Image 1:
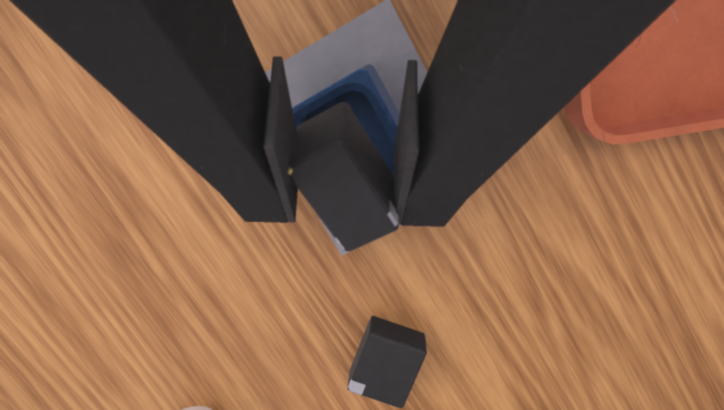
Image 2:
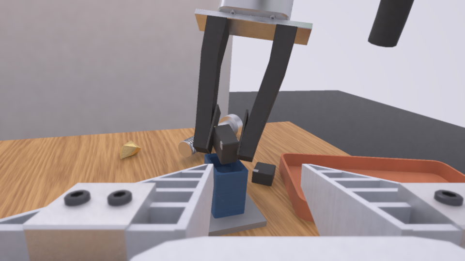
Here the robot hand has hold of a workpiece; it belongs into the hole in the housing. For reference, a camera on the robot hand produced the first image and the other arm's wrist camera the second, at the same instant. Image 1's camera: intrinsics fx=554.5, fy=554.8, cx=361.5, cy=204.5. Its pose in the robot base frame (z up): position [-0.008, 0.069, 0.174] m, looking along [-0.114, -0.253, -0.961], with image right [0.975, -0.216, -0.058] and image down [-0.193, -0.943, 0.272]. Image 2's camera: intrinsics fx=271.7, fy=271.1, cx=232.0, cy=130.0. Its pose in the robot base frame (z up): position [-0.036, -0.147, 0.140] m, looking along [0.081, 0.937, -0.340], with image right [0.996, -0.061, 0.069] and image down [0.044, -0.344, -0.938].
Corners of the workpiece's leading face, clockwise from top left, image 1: (298, 127), (344, 102), (393, 180), (350, 201)
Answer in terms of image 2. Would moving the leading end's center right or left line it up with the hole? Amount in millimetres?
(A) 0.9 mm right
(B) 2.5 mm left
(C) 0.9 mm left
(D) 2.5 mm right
A
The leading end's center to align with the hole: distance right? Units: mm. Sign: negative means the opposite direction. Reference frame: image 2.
0.9
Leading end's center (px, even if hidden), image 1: (347, 154)
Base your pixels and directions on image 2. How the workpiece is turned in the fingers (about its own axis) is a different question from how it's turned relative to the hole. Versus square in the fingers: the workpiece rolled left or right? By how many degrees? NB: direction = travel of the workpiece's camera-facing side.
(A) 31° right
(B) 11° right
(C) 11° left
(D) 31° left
A
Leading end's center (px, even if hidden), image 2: (224, 153)
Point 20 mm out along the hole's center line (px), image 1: (348, 177)
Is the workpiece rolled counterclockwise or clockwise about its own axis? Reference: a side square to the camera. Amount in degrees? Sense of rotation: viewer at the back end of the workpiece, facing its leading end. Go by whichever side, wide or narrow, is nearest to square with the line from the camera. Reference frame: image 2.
20° counterclockwise
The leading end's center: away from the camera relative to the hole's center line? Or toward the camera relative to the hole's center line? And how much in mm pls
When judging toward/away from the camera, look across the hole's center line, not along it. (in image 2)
2.5 mm away
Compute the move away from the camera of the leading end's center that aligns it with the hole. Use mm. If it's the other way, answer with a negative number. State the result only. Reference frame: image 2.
-2.5
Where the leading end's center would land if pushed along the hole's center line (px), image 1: (349, 149)
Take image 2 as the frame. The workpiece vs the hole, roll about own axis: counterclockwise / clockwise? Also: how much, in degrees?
0°
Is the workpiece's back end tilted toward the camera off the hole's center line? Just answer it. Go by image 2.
Yes
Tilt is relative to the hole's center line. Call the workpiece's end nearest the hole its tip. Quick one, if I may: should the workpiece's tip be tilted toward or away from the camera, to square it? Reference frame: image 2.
Toward
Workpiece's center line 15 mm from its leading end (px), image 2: (225, 138)
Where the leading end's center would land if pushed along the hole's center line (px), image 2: (224, 160)
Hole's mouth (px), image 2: (225, 161)
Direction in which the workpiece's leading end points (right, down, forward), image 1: [0.02, -0.54, 0.84]
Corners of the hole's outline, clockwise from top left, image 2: (208, 155), (230, 153), (243, 169), (219, 172)
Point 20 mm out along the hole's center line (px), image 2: (227, 138)
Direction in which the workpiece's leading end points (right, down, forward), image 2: [-0.06, 0.80, 0.60]
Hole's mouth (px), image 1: (354, 159)
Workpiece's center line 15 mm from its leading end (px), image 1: (344, 188)
